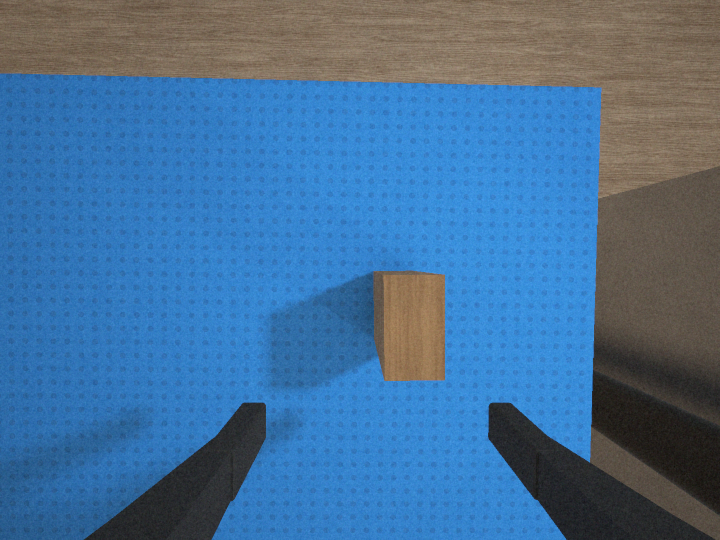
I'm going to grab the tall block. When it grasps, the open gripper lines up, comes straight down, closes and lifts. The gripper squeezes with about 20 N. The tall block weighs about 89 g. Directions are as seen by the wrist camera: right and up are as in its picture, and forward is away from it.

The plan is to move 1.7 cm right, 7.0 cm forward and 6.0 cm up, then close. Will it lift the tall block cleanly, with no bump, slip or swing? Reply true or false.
true

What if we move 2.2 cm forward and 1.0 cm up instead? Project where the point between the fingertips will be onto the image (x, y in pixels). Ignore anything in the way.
[375, 378]

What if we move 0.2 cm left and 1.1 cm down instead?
[371, 446]

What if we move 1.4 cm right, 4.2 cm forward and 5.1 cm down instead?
[399, 475]

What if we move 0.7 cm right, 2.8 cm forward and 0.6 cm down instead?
[389, 405]

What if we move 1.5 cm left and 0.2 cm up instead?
[343, 415]

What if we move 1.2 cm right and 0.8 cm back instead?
[410, 431]
